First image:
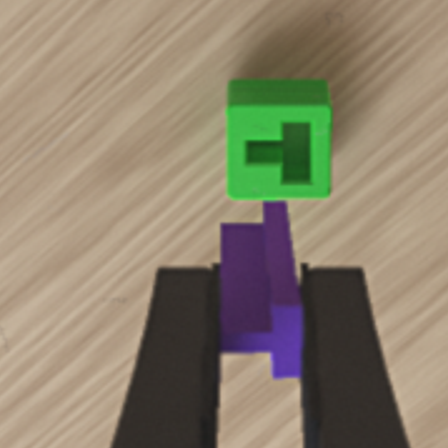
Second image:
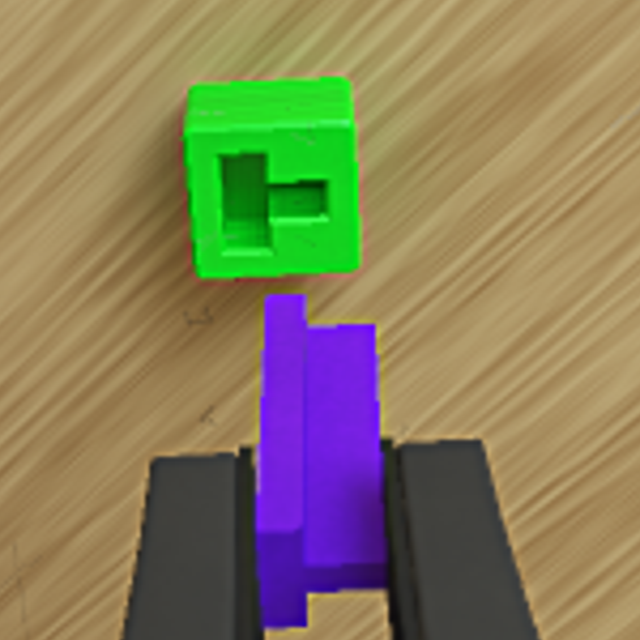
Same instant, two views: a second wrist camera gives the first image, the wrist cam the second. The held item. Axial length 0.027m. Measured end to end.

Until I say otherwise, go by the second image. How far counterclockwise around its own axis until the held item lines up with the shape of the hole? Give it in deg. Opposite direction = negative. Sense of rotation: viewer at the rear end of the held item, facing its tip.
0

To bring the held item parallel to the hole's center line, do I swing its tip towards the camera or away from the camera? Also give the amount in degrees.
3 degrees away

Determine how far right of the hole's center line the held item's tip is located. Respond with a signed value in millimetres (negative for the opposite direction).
4

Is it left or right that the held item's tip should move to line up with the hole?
Left

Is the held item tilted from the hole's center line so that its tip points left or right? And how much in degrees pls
1 degree right
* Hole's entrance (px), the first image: [279, 152]
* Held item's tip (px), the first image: [253, 231]
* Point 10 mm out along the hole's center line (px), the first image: [280, 183]
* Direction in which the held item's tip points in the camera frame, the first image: [-0.03, -0.26, 0.96]
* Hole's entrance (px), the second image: [273, 203]
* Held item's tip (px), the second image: [322, 338]
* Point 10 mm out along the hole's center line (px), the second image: [273, 257]
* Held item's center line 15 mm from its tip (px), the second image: [322, 460]
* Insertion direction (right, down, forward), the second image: [-0.04, -0.46, 0.89]
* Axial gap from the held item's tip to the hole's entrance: 23 mm
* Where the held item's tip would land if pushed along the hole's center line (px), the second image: [315, 201]
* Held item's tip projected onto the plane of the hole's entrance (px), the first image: [252, 152]
